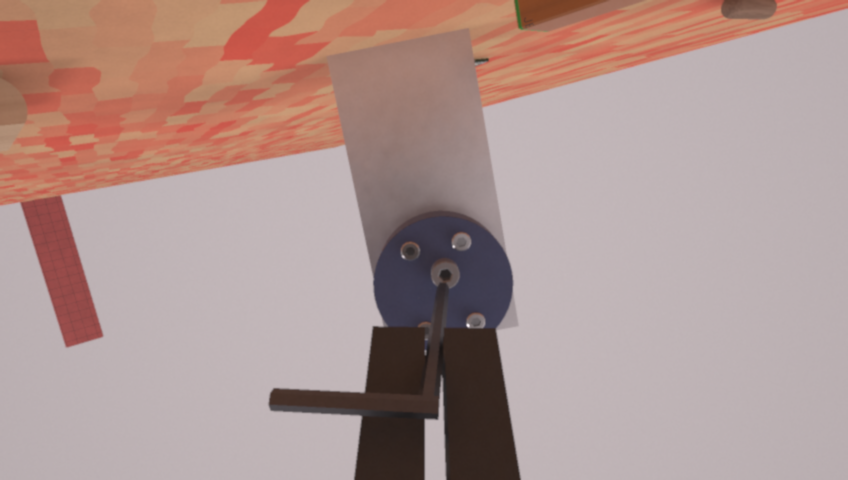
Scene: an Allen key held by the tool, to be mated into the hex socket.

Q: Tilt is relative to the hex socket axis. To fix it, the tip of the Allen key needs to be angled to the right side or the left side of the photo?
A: It needs to be angled to the left side.

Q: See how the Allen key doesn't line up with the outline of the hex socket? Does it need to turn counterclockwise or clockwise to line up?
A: counterclockwise

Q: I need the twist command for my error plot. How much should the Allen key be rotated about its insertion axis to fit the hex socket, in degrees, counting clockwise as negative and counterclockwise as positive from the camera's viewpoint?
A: 12°

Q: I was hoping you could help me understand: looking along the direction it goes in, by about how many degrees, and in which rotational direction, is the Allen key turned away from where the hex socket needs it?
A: 12° clockwise

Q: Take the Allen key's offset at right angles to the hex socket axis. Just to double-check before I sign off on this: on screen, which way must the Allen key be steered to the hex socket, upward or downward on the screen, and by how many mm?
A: Upward, 2.6 mm

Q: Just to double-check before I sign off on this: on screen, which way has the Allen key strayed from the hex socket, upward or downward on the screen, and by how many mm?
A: Downward, 2.6 mm

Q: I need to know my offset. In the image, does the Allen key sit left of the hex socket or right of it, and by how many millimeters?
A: Left of it, 1.1 mm

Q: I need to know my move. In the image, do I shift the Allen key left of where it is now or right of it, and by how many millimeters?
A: Right of it, 1.1 mm

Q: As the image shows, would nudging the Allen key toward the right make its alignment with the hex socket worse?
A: No
